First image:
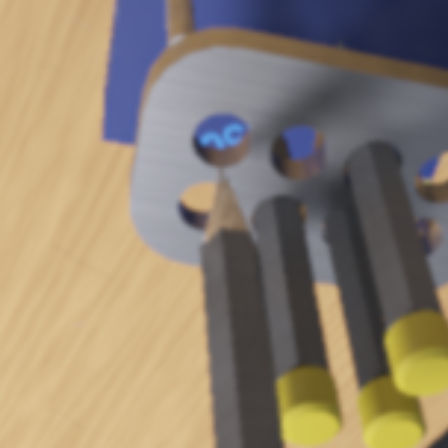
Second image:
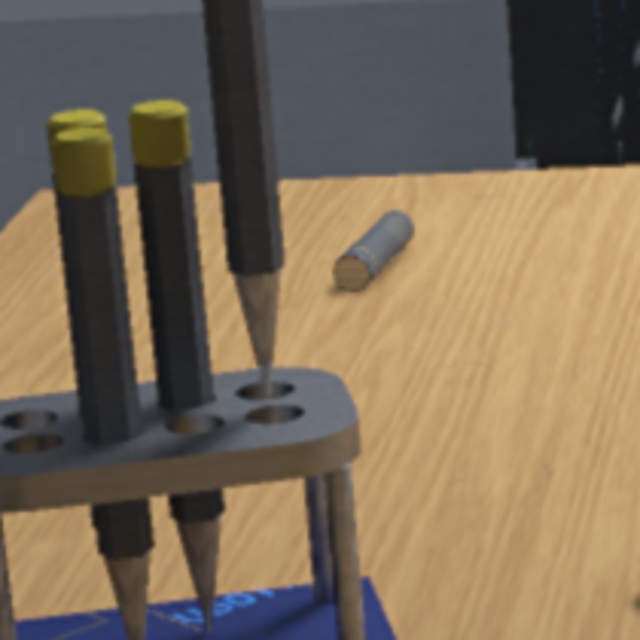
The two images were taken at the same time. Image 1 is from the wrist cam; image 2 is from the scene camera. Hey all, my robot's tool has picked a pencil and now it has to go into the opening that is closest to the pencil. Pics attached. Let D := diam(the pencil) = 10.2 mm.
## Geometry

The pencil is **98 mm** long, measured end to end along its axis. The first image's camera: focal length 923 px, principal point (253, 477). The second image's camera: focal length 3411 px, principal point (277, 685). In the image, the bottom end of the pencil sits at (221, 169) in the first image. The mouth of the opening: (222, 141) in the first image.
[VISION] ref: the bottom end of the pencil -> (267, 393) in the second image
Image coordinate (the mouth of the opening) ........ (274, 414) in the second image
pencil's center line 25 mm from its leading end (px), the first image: (230, 260)
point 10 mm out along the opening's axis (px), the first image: (226, 174)
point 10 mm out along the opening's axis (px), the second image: (269, 359)
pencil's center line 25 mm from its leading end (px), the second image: (255, 256)
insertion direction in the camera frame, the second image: [0.09, 0.92, 0.38]
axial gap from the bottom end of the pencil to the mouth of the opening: 2.7 mm
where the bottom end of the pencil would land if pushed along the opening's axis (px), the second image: (269, 408)
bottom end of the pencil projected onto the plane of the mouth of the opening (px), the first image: (220, 160)
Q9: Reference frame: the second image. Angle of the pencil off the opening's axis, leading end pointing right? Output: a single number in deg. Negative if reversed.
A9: 0
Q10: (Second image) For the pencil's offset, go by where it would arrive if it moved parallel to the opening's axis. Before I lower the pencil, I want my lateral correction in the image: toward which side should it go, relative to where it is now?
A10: The right.
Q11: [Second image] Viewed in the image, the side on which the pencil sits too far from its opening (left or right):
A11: Left
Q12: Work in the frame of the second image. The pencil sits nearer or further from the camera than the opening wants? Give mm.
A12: Further, 3.7 mm.
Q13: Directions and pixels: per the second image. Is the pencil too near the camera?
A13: No
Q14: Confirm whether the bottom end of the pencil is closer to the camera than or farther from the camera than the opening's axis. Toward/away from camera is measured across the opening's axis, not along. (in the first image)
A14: farther
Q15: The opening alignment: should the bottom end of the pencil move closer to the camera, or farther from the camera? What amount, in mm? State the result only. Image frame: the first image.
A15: 3.8 mm closer
